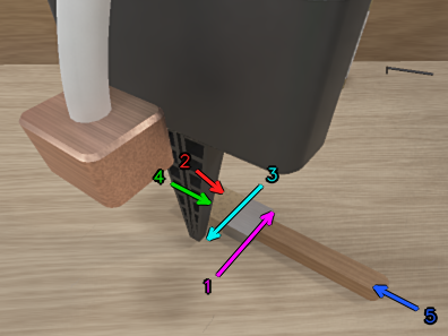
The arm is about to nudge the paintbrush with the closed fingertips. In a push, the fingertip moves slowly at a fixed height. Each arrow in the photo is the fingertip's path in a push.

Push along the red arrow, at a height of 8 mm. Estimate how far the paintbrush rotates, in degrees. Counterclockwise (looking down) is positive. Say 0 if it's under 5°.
0
